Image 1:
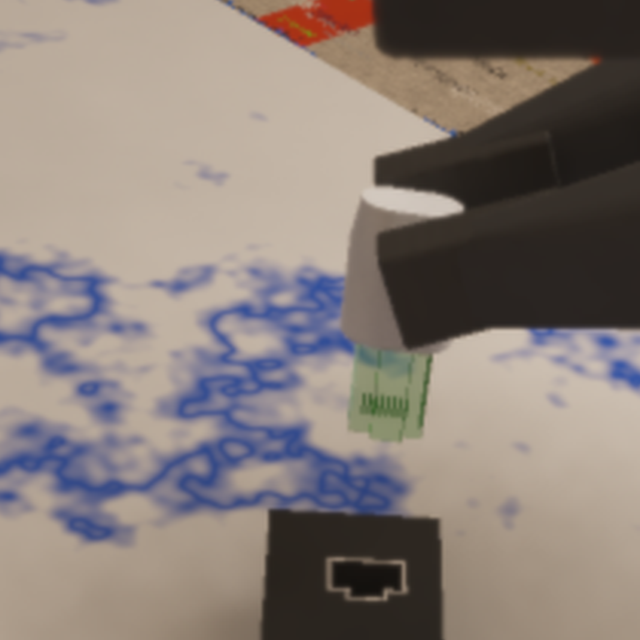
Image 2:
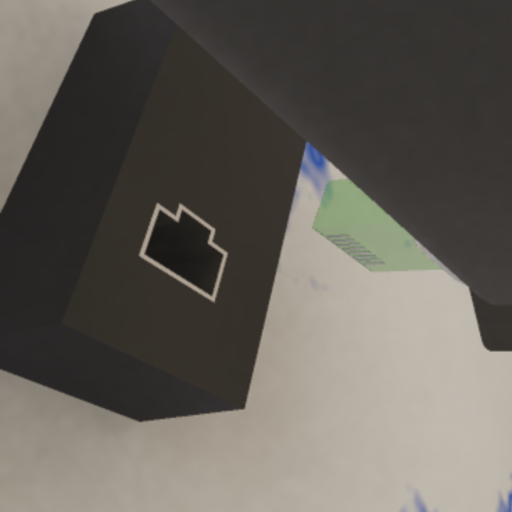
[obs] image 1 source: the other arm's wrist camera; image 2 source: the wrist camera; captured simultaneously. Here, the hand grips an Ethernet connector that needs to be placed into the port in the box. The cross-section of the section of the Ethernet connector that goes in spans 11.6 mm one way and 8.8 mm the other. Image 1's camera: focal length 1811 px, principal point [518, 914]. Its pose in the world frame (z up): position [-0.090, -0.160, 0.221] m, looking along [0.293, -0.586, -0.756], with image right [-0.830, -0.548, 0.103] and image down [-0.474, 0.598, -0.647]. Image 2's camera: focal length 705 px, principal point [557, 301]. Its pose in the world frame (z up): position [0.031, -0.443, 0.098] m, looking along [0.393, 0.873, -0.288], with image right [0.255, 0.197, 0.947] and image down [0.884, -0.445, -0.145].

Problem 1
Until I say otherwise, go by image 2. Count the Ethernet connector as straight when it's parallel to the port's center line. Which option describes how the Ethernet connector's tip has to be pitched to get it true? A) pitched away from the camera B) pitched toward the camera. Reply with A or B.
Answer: B
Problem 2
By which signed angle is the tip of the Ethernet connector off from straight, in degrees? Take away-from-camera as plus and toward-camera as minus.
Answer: +10°
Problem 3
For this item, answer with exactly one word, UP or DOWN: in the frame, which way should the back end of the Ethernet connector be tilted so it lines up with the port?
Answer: UP
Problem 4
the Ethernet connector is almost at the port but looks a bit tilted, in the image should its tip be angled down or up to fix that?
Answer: its tip should be angled down.
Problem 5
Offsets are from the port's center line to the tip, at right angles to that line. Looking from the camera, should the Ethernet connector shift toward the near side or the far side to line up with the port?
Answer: Far side
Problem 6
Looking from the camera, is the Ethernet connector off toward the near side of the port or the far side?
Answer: Near side
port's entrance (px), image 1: [366, 575]
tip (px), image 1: [384, 427]
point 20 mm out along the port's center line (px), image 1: [371, 479]
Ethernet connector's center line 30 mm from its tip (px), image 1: [408, 241]
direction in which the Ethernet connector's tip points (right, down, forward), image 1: [-0.17, 0.77, 0.61]
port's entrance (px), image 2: [186, 254]
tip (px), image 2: [349, 228]
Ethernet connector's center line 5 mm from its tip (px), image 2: [380, 226]
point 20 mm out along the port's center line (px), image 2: [305, 229]
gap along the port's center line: 28.4 mm
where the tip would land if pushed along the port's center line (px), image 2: [172, 264]
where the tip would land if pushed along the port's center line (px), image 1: [376, 566]
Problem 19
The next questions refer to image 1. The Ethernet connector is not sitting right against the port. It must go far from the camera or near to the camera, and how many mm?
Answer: Near to the camera, by 2.6 mm.
